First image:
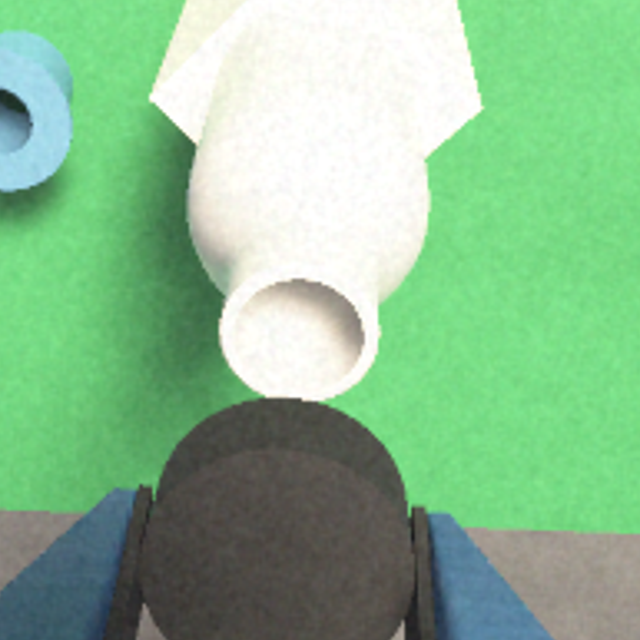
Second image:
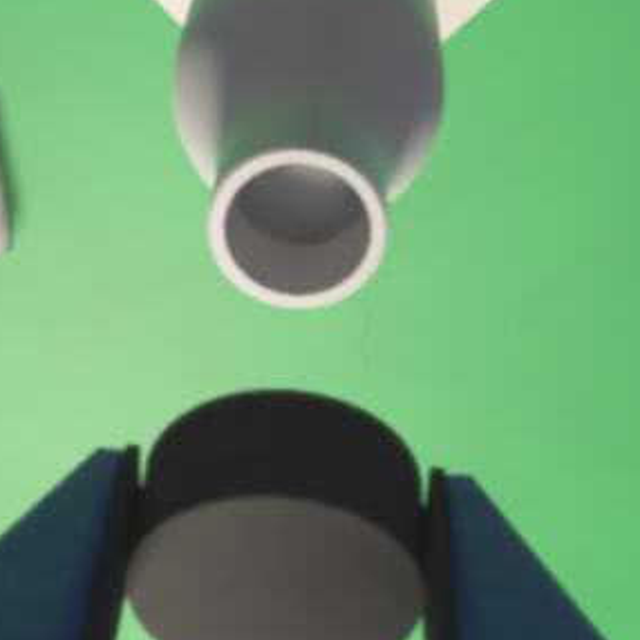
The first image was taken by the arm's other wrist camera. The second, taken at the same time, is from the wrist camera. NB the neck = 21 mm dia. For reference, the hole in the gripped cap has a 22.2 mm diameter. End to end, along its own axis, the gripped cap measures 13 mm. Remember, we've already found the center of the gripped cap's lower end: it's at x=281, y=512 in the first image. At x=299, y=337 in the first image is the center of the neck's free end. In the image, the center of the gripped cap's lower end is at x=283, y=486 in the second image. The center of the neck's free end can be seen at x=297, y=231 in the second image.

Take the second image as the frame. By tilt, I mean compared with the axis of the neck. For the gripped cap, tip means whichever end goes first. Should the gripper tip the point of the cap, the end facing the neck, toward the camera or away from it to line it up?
Away from it
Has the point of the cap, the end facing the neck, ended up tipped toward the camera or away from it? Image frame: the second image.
Toward the camera
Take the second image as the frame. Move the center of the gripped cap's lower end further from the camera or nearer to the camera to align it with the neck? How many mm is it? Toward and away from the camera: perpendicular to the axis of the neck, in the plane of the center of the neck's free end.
3.8 mm nearer
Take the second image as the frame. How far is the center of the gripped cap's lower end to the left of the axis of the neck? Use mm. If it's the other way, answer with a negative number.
-0.6
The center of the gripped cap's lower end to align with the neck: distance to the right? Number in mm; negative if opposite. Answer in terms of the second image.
-0.6
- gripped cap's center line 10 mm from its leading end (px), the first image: x=277, y=560
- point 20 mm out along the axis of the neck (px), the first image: x=293, y=421
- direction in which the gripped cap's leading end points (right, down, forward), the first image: [0.02, -0.40, 0.91]
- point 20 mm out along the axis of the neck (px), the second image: x=290, y=321
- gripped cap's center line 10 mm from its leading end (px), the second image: x=276, y=571
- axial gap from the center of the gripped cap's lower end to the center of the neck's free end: 42.8 mm
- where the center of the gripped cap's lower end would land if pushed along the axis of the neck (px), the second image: x=300, y=260
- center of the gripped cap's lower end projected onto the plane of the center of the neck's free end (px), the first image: x=296, y=311
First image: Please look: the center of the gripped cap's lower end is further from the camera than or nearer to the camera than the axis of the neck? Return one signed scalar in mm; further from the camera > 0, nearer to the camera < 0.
-3.8
